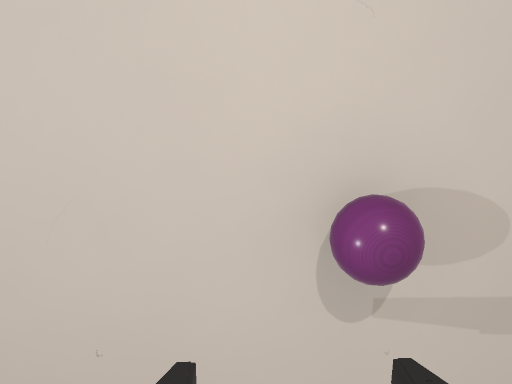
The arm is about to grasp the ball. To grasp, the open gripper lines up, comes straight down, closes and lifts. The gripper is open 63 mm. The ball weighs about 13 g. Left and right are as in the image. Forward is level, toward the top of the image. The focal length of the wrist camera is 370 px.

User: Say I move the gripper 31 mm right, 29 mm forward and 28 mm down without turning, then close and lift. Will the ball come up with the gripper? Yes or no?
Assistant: Yes

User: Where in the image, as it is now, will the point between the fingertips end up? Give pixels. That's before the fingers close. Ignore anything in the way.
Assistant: (369, 253)

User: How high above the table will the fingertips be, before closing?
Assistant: 18 mm
